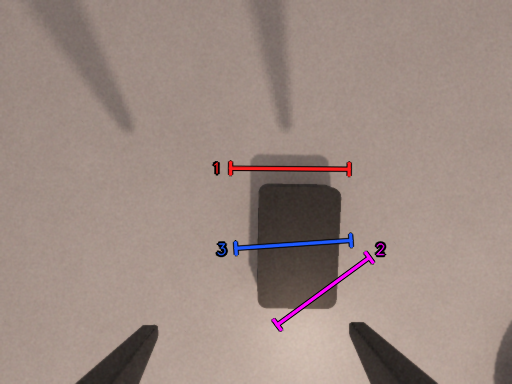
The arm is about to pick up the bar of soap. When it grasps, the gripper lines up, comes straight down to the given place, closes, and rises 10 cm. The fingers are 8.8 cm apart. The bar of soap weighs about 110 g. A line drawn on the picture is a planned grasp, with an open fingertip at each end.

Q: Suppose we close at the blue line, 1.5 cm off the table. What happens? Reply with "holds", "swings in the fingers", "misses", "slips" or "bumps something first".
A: holds
